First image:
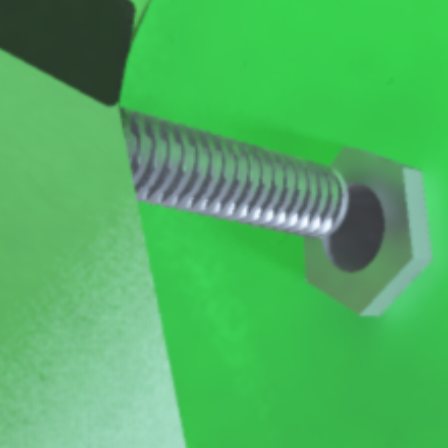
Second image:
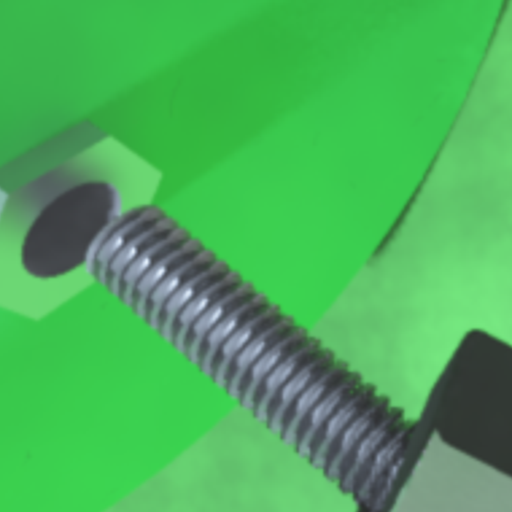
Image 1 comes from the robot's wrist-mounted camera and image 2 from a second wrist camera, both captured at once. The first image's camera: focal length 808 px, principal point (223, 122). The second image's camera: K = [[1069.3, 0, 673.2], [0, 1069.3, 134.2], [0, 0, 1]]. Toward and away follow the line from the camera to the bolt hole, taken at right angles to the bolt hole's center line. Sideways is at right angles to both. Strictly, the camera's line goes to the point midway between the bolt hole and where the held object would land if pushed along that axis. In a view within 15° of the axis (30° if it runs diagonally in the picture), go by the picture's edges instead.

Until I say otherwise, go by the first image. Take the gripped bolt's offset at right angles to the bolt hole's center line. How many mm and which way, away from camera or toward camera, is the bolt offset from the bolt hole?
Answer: 2.3 mm away from the camera.
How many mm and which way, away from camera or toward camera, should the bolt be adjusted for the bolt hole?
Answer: 2.3 mm toward the camera.
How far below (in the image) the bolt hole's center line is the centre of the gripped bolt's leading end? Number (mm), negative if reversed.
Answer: -2.1
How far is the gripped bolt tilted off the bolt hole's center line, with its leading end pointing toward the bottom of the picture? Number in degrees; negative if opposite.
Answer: 4
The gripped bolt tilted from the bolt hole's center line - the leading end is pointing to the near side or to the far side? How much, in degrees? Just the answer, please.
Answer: 4 degrees to the far side
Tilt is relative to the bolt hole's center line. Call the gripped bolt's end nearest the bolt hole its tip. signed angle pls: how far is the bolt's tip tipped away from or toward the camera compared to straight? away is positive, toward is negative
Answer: +4°
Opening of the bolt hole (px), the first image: (351, 227)
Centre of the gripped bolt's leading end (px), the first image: (322, 202)
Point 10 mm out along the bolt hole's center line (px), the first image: (278, 217)
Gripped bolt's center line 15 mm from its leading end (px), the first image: (213, 175)
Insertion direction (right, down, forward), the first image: [0.81, 0.17, 0.55]
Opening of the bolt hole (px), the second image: (73, 229)
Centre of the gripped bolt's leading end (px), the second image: (124, 239)
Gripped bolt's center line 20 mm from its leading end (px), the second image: (291, 380)
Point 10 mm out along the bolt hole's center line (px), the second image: (160, 291)
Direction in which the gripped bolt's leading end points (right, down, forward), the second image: [-0.80, -0.56, 0.21]
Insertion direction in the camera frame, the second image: [-0.84, -0.49, 0.23]
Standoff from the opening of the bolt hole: 2.5 mm
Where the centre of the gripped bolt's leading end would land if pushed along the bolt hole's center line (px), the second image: (103, 224)
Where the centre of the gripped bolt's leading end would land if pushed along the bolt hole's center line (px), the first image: (339, 205)
